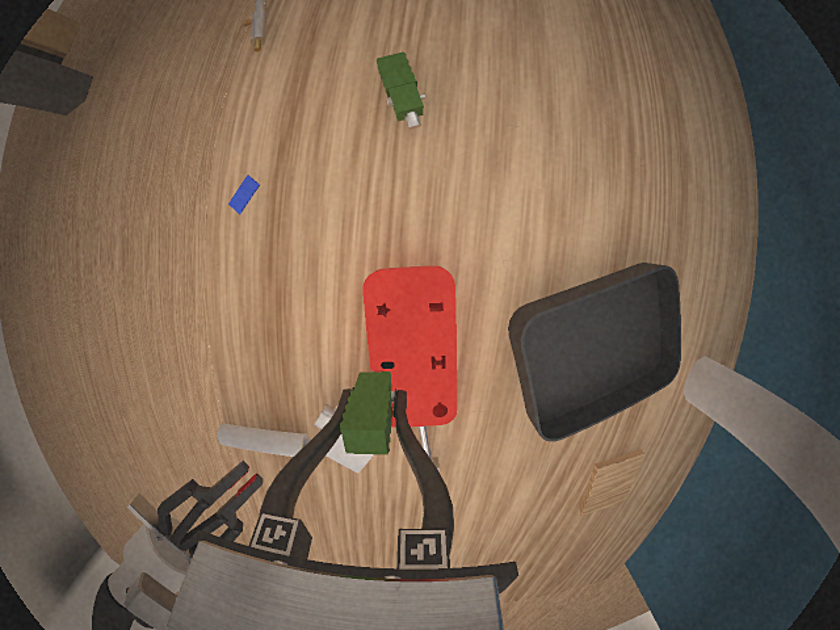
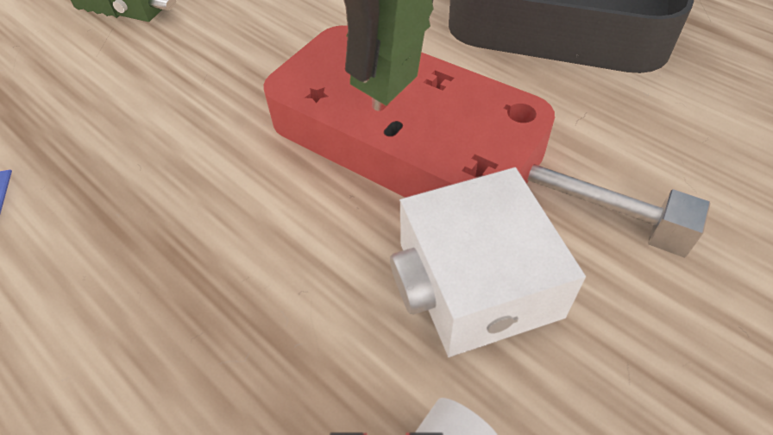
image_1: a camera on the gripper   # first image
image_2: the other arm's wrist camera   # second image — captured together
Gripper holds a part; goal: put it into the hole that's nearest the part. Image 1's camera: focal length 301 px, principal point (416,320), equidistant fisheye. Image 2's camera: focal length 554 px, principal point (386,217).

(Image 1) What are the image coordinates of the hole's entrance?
(387,365)
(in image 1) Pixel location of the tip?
(377,373)
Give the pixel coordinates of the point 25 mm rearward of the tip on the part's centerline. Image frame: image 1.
(373,395)
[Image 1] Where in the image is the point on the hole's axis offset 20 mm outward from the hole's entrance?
(385,377)
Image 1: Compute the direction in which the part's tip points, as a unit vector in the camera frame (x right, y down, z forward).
[-0.01, -0.37, 0.93]
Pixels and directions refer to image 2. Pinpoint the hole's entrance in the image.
(393,128)
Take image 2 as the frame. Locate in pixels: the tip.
(381,103)
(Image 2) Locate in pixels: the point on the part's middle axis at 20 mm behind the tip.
(385,61)
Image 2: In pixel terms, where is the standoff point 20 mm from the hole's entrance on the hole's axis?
(392,89)
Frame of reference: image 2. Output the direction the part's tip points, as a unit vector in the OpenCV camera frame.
[-0.08, 0.54, 0.84]
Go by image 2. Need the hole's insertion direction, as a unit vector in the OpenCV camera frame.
[0.03, 0.60, 0.80]
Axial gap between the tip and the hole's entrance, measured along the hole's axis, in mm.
16.3 mm
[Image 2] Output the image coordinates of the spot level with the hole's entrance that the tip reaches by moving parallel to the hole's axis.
(383,134)
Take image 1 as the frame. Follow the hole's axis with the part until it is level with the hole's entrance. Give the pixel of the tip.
(380,363)
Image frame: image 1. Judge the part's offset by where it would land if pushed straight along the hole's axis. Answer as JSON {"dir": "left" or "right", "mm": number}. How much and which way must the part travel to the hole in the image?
{"dir": "right", "mm": 5.1}
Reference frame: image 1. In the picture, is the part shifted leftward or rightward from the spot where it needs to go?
It's shifted leftward.
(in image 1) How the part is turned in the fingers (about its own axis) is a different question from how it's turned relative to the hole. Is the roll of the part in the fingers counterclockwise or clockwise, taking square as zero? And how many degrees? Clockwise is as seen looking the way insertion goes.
Counterclockwise, 1°
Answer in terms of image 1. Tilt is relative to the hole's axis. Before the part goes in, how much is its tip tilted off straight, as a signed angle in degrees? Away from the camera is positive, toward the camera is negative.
-8°
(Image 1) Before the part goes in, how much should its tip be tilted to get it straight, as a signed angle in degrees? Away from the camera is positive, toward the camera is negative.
+8°
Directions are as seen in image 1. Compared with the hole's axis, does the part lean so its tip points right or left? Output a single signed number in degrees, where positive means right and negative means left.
-2
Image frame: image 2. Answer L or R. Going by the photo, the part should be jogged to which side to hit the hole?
R
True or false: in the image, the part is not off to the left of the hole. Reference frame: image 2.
False
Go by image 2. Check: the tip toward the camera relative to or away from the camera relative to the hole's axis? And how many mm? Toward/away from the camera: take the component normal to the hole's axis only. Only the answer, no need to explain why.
Toward, 3.1 mm
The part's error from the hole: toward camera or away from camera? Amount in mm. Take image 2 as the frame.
Toward camera, 3.1 mm.
